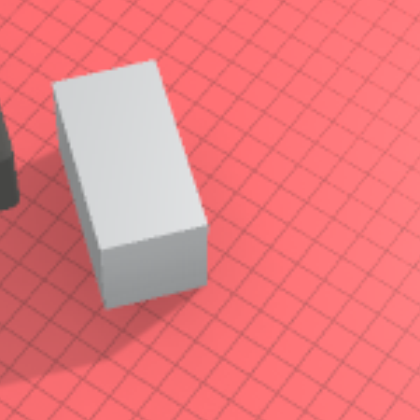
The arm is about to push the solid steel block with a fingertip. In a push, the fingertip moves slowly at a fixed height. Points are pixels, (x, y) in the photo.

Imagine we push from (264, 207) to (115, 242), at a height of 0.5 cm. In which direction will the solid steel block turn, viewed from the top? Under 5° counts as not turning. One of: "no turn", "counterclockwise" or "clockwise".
clockwise
